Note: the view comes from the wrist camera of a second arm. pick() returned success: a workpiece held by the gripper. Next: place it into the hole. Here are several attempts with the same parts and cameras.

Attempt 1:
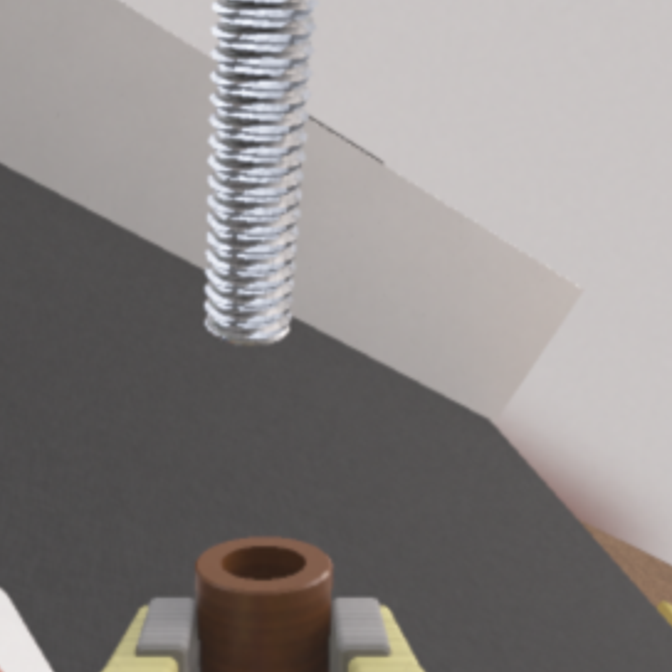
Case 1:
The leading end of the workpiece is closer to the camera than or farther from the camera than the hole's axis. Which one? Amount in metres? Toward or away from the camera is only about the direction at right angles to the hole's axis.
0.0101 m farther
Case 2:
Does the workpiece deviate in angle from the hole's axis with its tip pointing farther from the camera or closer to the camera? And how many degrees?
15 deg farther
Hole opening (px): [263, 562]

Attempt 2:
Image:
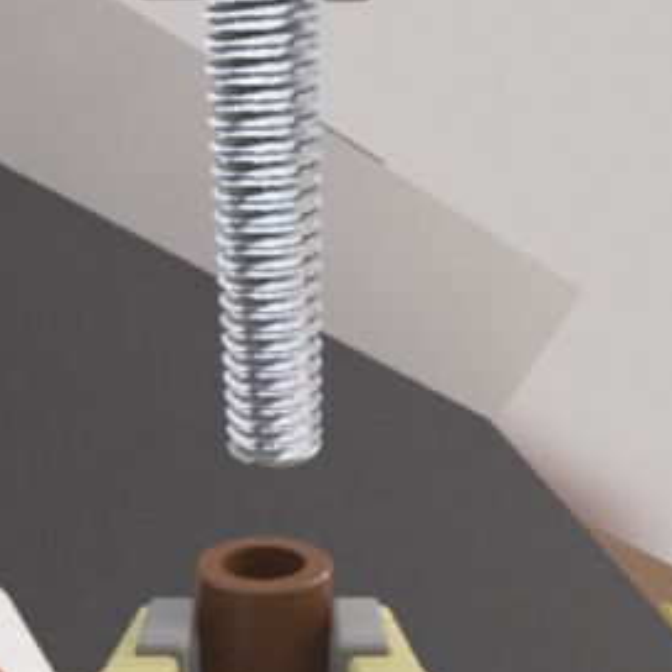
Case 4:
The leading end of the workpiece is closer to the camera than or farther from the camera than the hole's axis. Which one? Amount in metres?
0.0084 m closer
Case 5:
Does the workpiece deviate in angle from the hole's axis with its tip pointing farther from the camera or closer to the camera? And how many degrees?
11 deg farther
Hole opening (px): [263, 562]

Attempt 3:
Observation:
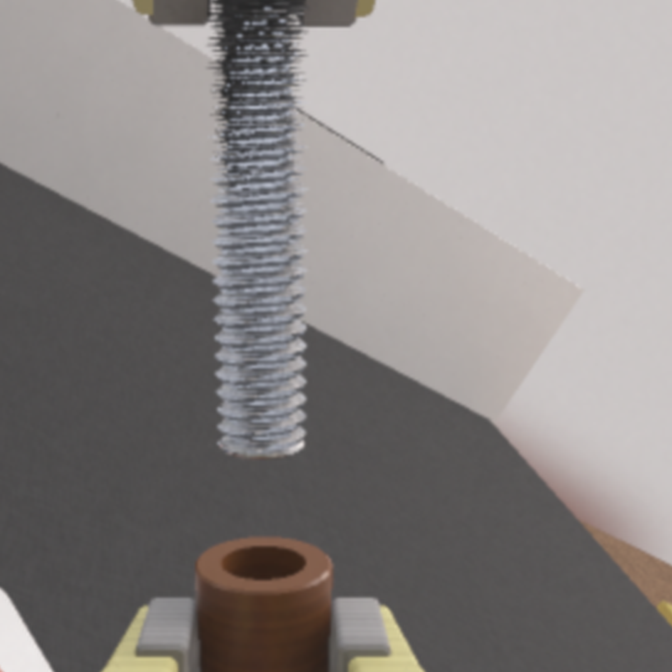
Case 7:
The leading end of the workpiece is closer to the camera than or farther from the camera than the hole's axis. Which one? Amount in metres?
0.0000 m
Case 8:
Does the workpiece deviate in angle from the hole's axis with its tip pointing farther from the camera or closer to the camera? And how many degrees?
0 deg
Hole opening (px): [263, 562]

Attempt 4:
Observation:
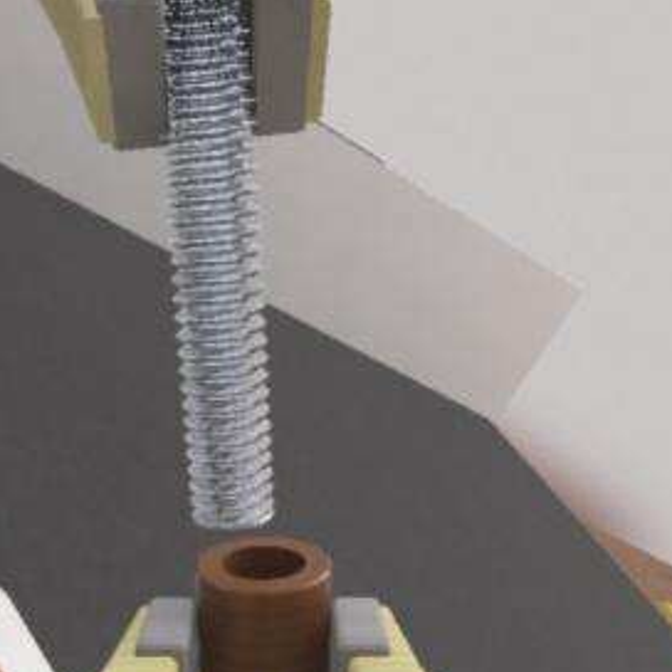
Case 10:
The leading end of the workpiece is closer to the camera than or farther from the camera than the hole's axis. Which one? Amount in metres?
0.0035 m farther
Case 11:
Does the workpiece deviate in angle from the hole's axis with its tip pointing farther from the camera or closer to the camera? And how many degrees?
2 deg farther
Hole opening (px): [263, 562]

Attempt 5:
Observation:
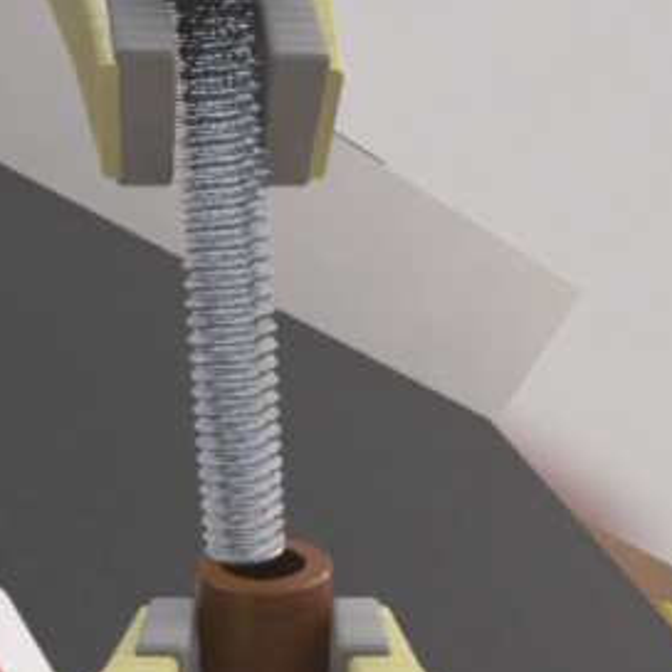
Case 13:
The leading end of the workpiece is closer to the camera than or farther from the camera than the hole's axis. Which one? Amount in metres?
0.0035 m farther
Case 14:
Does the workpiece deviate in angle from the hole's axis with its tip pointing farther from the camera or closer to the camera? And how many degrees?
0 deg
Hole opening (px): [263, 562]

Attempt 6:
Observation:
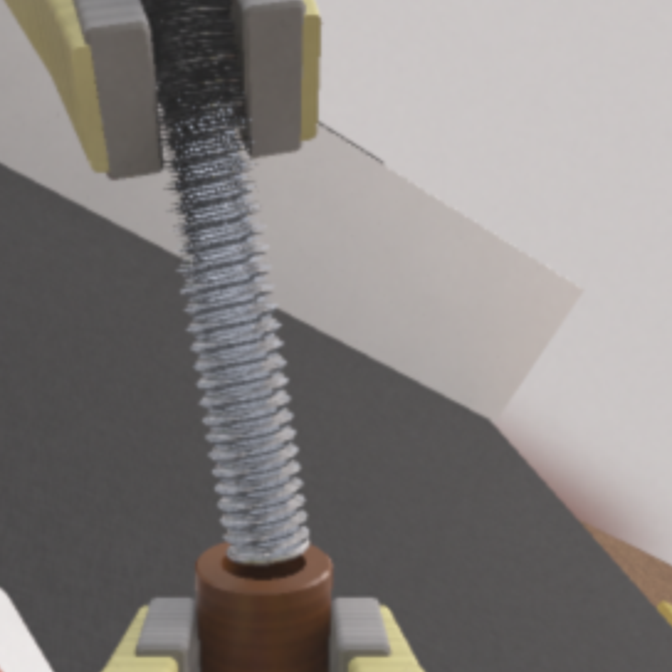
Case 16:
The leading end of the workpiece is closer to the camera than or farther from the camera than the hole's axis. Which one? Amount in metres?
0.0043 m closer
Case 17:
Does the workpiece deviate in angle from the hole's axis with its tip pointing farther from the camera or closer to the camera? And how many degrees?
4 deg closer
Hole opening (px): [263, 562]

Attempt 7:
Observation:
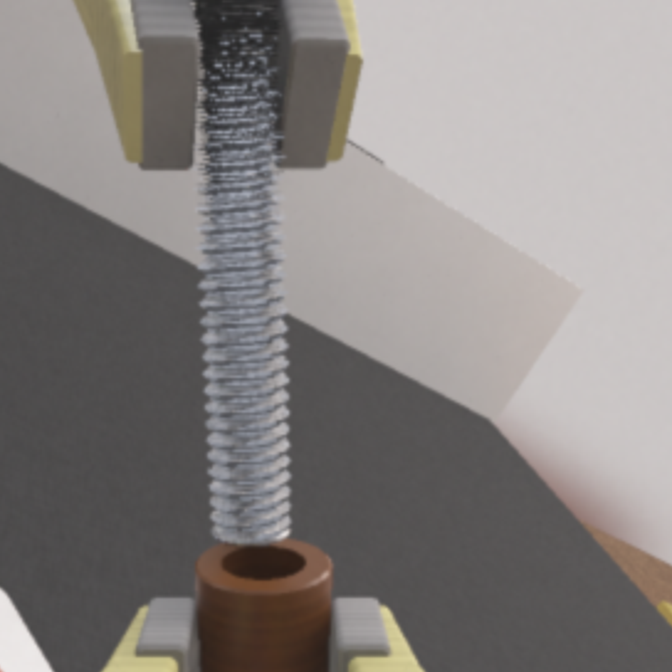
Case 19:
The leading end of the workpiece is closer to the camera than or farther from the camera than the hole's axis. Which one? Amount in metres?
0.0063 m farther
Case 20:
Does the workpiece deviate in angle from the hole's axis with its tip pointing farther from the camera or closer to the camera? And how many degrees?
1 deg closer
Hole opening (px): [263, 562]

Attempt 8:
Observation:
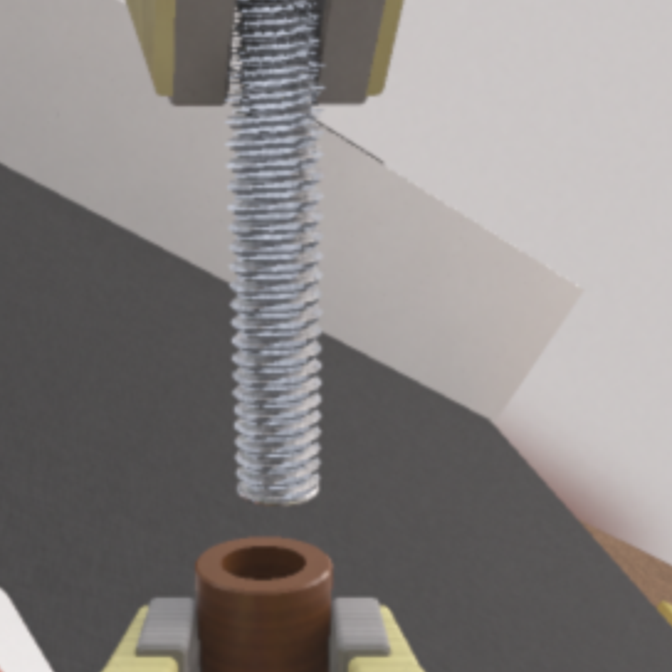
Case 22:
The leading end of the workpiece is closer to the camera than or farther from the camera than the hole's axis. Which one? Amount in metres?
0.0036 m farther
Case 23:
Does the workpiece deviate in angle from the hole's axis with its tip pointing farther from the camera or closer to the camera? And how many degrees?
4 deg farther
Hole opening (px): [263, 562]
